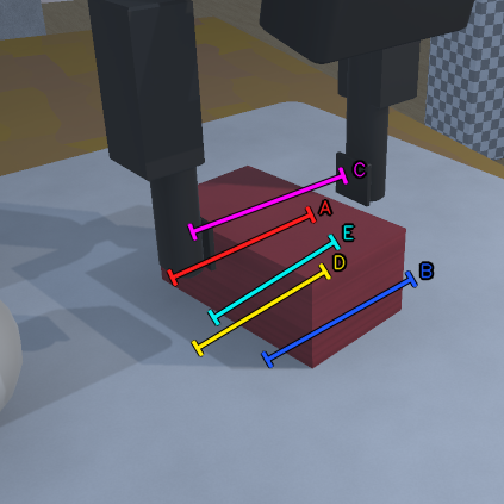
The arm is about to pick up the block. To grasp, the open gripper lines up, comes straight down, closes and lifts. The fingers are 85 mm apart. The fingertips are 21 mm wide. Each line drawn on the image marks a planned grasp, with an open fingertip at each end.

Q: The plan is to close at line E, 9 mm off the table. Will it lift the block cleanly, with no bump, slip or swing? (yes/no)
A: yes
